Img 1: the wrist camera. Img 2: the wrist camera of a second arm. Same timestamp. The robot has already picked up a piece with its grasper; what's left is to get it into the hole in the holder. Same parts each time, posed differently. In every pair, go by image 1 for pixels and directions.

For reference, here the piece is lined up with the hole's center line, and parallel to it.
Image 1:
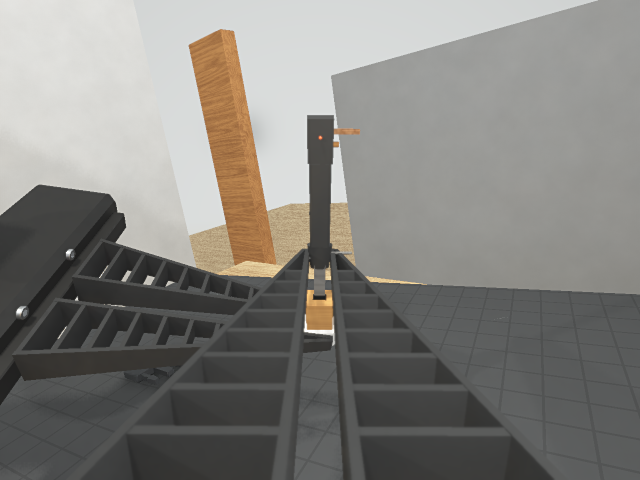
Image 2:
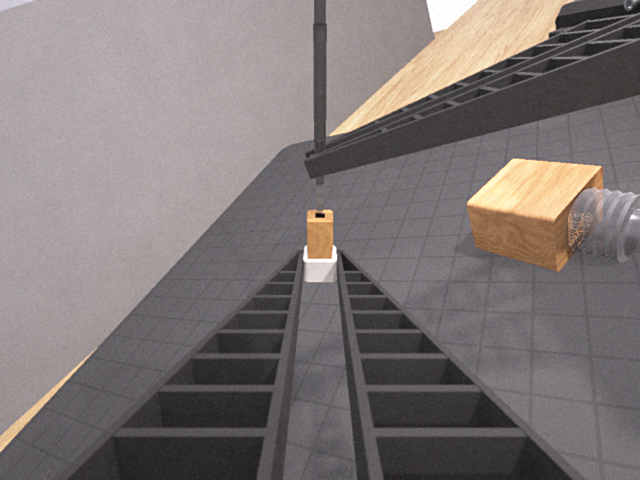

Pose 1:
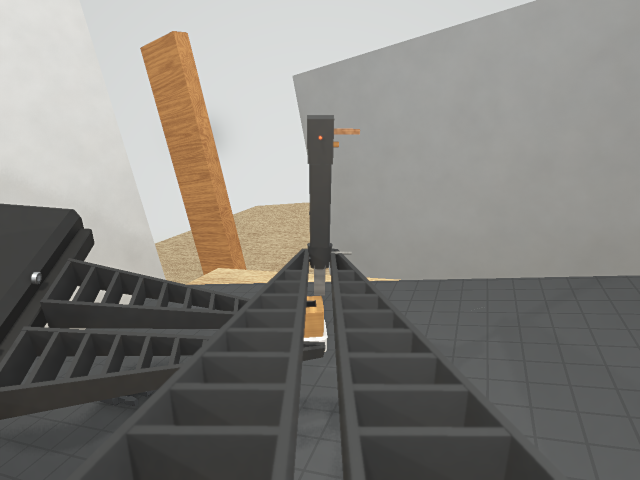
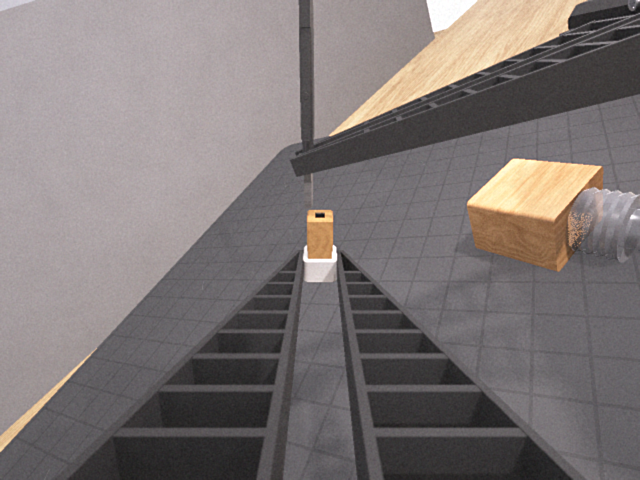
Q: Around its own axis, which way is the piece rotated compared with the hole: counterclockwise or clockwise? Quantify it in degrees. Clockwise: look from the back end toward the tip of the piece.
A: Clockwise, 6°
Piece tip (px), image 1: (319, 293)
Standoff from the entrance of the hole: 1.5 mm
